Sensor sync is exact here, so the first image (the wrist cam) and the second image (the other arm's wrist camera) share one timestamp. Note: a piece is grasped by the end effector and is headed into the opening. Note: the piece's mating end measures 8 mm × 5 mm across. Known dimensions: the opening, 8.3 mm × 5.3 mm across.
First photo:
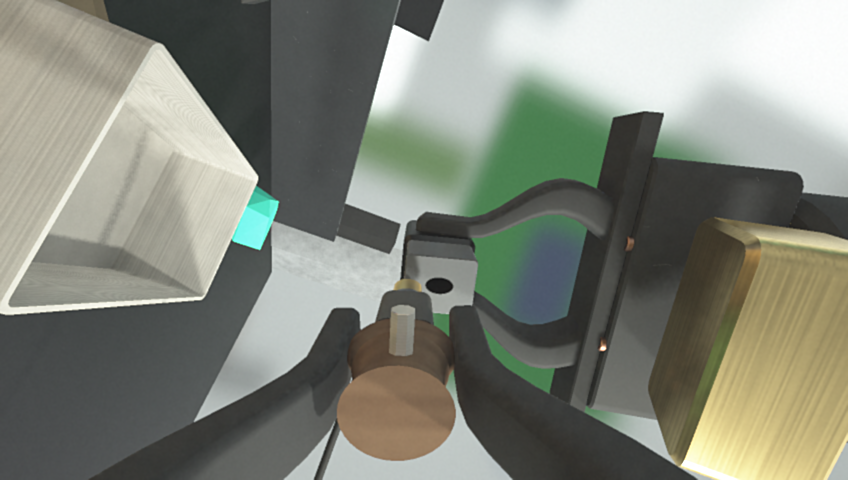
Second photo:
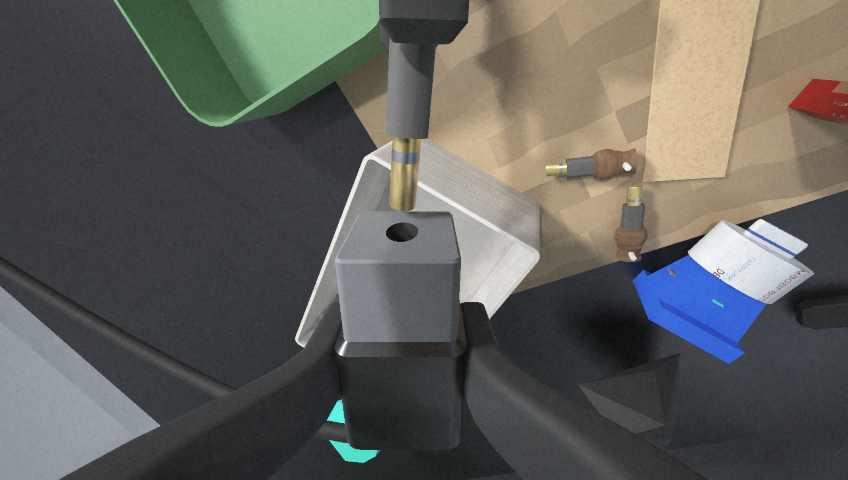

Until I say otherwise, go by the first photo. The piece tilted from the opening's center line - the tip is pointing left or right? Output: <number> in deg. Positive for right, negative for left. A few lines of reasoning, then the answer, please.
Tip at [407, 286]
50 mm back along its center line: [397, 399]
If it were straight, that would be at [395, 425]
The difference has a component of 3.4 px right
At about 6.81 px/mm, that's 3.4 / 6.81 = 0.5 mm
Its back end leans asin(0.5 / 50) = 1° that way, so its tip points left
Answer: -1

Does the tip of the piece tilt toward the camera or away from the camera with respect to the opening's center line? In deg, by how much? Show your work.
Tip at [407, 286]
50 mm back along its center line: [397, 399]
If it were straight, that would be at [395, 425]
The difference has a component of 24.5 px toward the camera
At about 5.64 px/mm, that's 24.5 / 5.64 = 4.3 mm
Its back end leans asin(4.3 / 50) = 5° that way, so its tip points away from the camera
Answer: Away, 5 deg

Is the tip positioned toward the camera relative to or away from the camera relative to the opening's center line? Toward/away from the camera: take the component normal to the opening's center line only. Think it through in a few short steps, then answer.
The first photo: tip at [407, 286], opening at [439, 285]
The second photo: tip at [402, 204], opening at [402, 231]
Let g be the gap along the axis, d the offset away from the first photo's camera, and s the offset to the right in the first photo
s ≈ -9.1 mm
In the first photo it looks -0.8 mm out along the axis: 0.41 g + 0.91 d + 0.1 s = -0.8
In the second photo it looks 5.1 mm out along the axis: 0.92 g - 0.02 d - 0.39 s = 5.1
Solving: g = 1.7 mm, d = -0.6 mm
Answer: Toward
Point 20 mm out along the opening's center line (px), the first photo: [443, 320]
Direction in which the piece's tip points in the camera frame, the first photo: [-0.02, -0.18, 0.98]
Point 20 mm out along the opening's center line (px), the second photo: [398, 103]
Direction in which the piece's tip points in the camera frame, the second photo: [-0.09, 0.92, 0.39]
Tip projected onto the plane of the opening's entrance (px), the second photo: [402, 213]
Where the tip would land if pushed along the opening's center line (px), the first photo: [408, 284]

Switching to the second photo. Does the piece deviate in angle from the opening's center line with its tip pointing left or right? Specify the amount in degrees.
Left, 5 deg

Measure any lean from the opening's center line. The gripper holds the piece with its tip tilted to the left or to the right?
The tip is tilted to the left.
